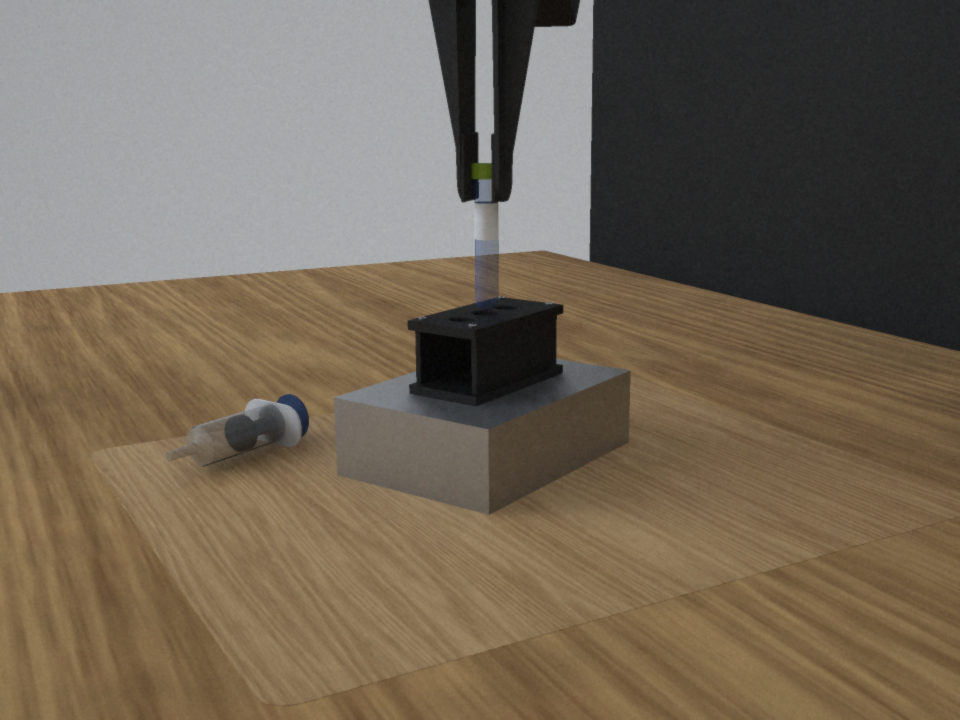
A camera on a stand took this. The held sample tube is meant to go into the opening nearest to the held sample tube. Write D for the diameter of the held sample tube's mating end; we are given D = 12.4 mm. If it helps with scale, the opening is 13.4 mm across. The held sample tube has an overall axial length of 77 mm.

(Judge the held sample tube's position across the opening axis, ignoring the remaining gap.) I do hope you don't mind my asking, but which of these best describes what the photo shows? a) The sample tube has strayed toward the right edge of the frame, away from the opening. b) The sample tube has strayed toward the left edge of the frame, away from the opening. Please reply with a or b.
a
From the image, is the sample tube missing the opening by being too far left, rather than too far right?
No
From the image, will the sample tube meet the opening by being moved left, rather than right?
Yes
